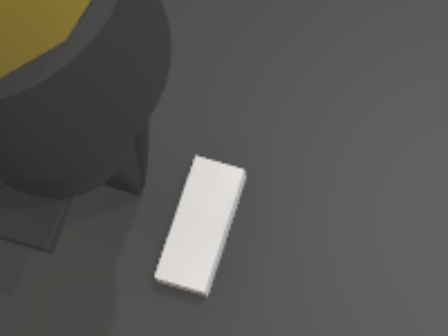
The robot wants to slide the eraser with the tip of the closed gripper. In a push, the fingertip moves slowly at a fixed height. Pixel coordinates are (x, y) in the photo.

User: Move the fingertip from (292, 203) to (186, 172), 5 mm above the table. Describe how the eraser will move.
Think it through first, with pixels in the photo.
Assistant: In the photo, it goes mostly left.
The center of mass is at (201, 225).
The push's line passes above the center of mass.
Pushing left, above the center of mass, turns it counterclockwise.
Answer: It slides, and turns counterclockwise by about 45° (seen from above).
